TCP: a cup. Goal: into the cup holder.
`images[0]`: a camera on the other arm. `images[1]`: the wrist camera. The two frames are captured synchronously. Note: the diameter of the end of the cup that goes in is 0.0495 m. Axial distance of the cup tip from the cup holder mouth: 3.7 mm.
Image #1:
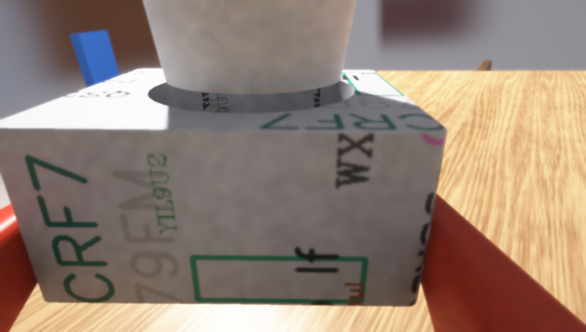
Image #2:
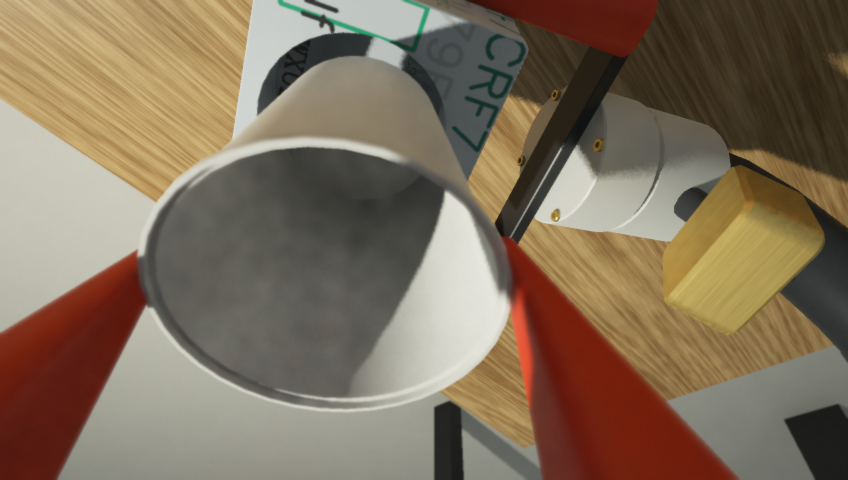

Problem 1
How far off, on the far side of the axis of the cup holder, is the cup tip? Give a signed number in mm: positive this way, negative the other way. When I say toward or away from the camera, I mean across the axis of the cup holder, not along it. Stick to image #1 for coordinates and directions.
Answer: -3
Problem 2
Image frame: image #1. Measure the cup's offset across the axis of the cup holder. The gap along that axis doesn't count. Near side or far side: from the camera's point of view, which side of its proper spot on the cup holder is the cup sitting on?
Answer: Near side
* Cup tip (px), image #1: x=255, y=76
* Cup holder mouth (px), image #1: x=253, y=87
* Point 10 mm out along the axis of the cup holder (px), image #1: x=252, y=52
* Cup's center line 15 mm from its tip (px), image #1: x=253, y=20
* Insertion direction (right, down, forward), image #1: [0.00, 0.92, 0.39]
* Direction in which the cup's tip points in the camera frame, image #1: [0.00, 0.92, 0.39]
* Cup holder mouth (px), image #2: x=352, y=129
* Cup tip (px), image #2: x=360, y=134
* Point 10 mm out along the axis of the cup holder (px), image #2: x=349, y=143
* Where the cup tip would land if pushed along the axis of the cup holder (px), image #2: x=361, y=129
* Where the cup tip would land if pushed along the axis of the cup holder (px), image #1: x=255, y=88
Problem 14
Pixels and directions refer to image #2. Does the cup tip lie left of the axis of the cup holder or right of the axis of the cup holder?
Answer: Right
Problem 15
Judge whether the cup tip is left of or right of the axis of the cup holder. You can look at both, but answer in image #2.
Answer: Right
